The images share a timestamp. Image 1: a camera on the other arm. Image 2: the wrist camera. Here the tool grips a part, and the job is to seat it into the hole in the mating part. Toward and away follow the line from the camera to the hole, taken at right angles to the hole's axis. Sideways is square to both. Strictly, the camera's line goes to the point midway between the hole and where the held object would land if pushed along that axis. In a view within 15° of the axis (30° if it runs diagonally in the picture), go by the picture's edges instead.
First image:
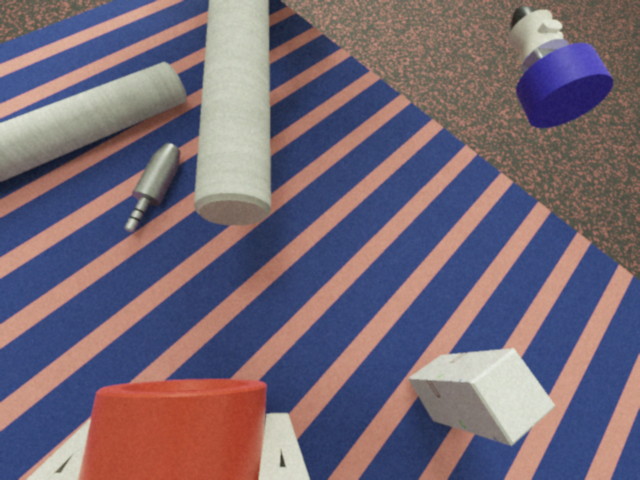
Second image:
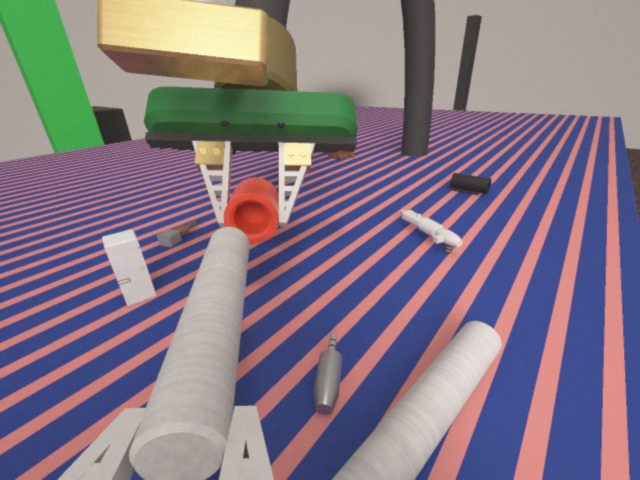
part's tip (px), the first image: (233, 214)
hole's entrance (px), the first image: (189, 385)
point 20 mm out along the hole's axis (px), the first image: (201, 285)
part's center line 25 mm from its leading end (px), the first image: (236, 124)
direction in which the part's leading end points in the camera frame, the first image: [0.06, 0.94, -0.32]
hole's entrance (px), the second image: (251, 219)
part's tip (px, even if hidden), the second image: (230, 243)
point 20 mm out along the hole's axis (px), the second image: (247, 234)
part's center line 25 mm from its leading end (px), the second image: (223, 271)
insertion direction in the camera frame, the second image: [-0.10, -0.42, 0.90]
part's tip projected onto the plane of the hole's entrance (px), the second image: (240, 215)
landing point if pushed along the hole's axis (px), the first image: (216, 385)

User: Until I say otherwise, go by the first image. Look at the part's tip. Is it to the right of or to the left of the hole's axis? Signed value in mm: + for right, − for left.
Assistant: +5.2

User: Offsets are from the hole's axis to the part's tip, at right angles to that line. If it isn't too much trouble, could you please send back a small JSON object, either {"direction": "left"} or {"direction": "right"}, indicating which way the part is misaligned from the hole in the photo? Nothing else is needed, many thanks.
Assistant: {"direction": "right"}

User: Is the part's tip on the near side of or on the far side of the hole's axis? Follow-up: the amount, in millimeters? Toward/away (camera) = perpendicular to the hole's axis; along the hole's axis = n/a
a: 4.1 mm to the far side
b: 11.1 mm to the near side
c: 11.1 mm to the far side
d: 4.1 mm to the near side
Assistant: d

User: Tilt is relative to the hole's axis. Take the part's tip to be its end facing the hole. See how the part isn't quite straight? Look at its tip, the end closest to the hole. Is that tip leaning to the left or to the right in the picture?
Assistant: Right
